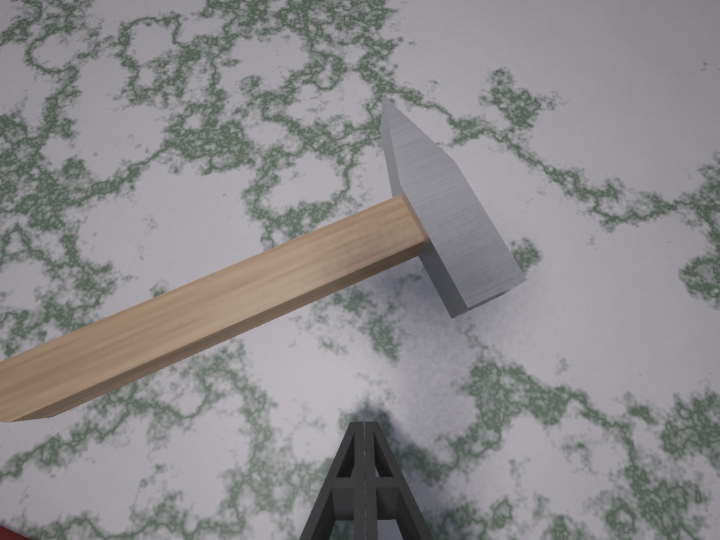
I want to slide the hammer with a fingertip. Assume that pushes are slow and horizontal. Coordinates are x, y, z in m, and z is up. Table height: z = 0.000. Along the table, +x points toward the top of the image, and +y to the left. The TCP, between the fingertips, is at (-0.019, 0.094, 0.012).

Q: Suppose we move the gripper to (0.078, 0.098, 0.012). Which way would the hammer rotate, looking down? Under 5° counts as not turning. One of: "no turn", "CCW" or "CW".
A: CW

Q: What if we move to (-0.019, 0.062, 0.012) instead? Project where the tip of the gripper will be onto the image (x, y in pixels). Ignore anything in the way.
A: (456, 436)

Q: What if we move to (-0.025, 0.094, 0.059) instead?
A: (365, 499)

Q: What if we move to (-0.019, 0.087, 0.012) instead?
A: (383, 436)

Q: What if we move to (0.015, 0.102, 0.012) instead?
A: (342, 334)
